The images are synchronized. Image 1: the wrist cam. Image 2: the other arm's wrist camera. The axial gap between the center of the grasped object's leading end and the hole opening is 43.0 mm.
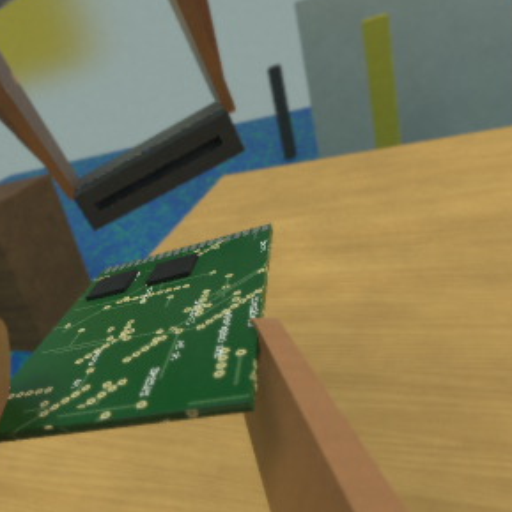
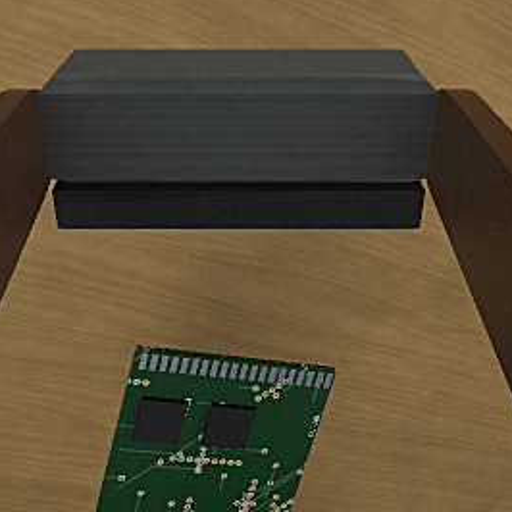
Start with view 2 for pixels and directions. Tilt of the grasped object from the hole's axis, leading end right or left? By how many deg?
14 degrees right
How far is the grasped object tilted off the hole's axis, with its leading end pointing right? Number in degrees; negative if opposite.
14
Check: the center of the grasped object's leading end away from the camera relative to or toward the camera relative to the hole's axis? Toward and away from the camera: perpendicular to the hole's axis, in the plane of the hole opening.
Away
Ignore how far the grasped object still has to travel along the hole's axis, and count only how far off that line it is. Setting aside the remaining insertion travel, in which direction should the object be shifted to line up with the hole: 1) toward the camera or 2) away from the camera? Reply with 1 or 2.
1
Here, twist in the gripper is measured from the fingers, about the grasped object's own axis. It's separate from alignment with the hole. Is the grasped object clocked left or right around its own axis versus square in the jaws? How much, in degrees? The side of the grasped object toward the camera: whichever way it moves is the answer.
22 degrees left
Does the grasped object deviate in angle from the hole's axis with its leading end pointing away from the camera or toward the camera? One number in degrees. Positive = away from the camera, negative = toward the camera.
10
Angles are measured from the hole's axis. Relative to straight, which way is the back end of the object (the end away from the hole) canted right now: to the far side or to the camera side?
Camera side
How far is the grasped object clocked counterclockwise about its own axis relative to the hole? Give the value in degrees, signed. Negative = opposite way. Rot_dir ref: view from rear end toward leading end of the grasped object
-7
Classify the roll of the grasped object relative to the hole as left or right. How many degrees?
7 degrees right
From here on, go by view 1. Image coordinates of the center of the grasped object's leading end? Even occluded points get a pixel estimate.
[182, 250]
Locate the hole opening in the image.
[157, 174]
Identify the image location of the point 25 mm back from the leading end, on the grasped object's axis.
[156, 298]
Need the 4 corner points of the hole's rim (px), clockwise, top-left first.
[94, 203], [219, 135], [223, 144], [99, 211]
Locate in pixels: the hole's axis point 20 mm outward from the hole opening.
[161, 194]
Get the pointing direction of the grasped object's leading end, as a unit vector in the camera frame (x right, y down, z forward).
[0.29, -0.40, 0.87]
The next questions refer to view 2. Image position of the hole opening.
[239, 202]
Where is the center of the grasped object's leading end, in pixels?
[239, 358]
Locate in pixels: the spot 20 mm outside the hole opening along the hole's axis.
[239, 299]
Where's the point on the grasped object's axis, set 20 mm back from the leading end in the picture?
[215, 440]
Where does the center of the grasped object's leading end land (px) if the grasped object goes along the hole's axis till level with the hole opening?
[238, 175]
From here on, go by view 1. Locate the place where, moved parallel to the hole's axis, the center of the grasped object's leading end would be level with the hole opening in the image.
[168, 195]
